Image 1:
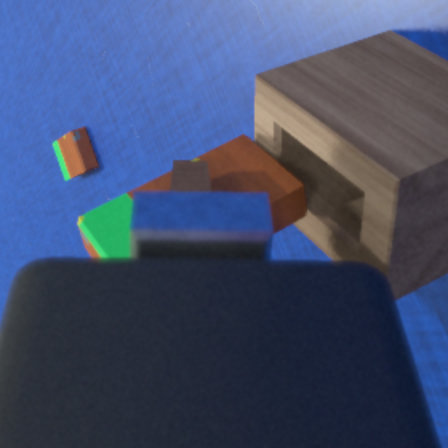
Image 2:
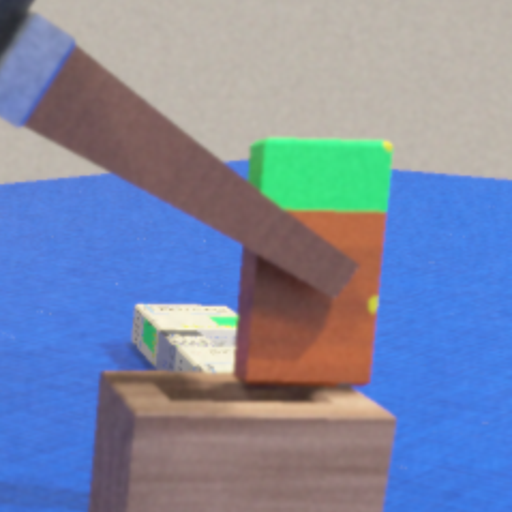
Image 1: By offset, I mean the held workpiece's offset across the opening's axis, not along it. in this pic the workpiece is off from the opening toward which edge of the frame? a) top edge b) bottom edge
a
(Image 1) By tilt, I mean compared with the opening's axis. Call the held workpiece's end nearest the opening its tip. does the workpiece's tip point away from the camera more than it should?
no
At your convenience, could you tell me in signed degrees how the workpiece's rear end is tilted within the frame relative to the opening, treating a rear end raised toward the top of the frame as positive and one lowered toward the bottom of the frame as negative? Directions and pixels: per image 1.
-6°
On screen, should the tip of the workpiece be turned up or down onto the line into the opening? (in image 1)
down
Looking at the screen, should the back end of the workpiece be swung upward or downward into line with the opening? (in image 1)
upward
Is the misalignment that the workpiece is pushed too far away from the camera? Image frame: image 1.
Yes
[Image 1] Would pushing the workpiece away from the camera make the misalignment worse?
Yes
